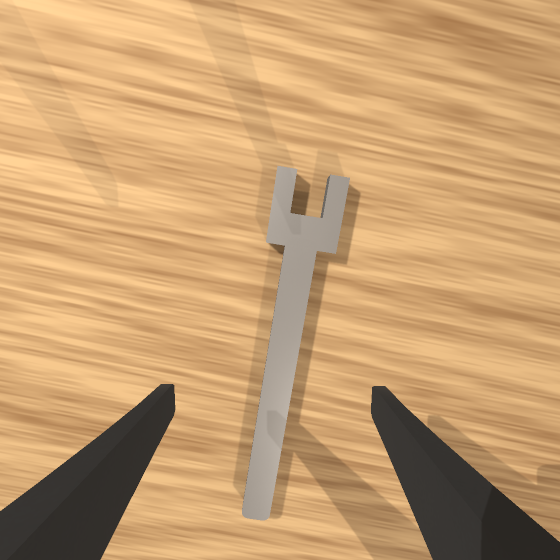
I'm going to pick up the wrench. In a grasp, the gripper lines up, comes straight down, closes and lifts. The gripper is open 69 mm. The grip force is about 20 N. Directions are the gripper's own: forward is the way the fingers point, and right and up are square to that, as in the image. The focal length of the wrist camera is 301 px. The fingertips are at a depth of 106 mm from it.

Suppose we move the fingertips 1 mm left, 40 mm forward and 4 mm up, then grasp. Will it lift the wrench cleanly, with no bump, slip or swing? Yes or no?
No

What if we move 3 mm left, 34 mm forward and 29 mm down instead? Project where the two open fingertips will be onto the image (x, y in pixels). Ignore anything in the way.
(195, 417) and (339, 418)

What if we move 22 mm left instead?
(112, 396) and (309, 398)

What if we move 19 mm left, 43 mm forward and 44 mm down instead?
(170, 431) and (305, 432)

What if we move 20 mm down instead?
(177, 448) and (368, 450)

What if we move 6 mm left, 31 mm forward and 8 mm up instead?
(184, 343) and (338, 344)

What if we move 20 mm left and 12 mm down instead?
(119, 428) and (312, 430)

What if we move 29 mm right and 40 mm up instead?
(255, 285) and (463, 287)
